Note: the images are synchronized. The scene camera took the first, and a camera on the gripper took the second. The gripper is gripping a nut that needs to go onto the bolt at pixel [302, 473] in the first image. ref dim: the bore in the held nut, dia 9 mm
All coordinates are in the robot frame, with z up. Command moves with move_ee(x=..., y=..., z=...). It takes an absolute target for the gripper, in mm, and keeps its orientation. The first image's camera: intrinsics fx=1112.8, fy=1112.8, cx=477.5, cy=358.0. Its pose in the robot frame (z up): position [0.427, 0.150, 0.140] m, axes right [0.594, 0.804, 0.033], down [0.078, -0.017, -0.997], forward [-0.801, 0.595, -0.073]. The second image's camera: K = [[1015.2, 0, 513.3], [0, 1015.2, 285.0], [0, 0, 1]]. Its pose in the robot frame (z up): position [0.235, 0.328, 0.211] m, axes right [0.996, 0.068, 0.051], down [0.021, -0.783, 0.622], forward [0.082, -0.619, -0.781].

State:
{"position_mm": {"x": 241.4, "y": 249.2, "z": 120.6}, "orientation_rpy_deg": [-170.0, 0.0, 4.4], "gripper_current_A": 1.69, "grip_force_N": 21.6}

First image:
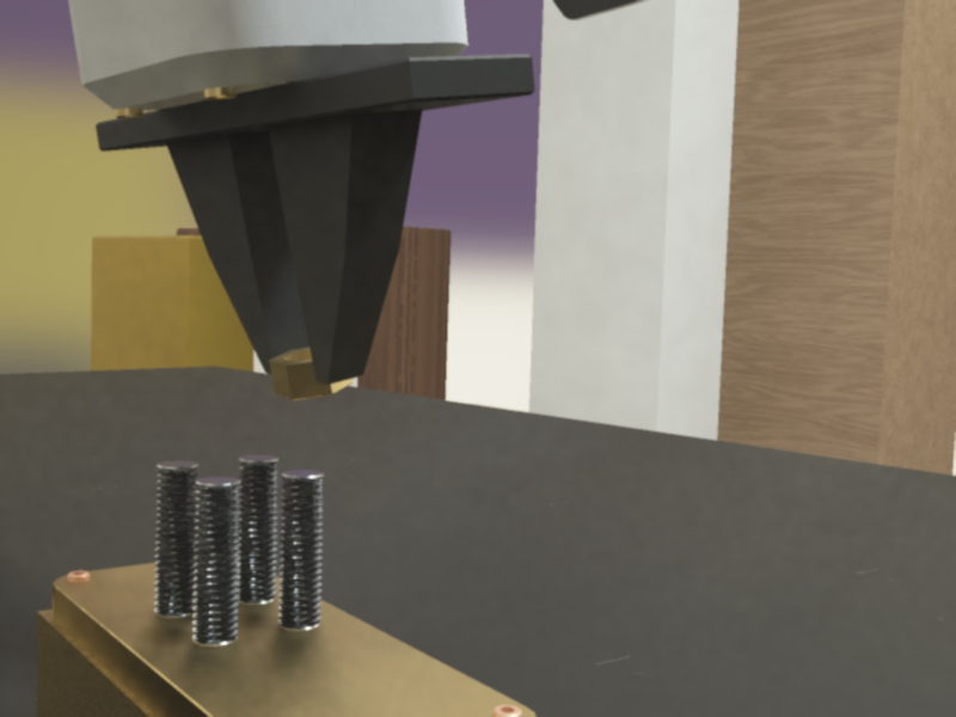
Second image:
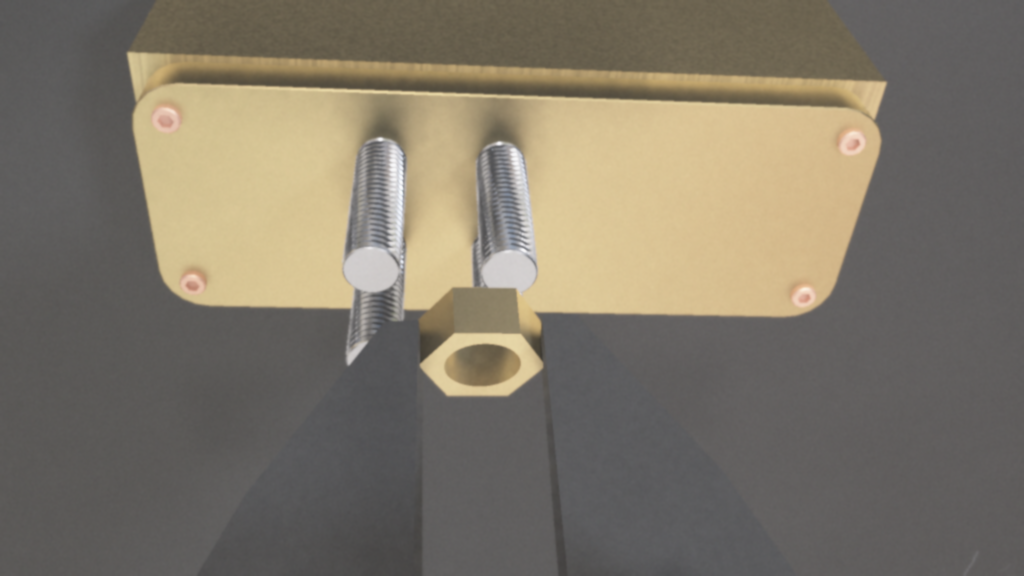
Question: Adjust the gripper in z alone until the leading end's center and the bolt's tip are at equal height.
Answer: move_ee(x=241.4, y=249.2, z=105.8)
